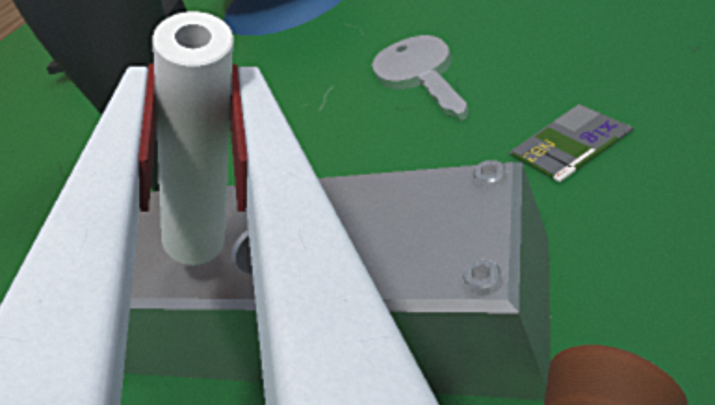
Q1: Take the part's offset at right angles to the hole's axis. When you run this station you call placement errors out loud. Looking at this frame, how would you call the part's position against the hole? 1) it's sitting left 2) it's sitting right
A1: 1

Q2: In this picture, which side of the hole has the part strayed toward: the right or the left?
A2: It has strayed toward the left.

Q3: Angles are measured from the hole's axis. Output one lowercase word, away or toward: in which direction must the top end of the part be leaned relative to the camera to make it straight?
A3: away

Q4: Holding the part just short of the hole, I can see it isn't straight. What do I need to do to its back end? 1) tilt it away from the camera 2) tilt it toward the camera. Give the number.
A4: 1

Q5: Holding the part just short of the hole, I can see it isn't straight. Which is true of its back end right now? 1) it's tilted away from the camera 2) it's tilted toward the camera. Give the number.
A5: 2

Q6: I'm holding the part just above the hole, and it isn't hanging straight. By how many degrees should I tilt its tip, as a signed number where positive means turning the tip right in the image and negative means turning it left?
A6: 17°

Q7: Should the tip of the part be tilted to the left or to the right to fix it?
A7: The tip should be tilted to the right.
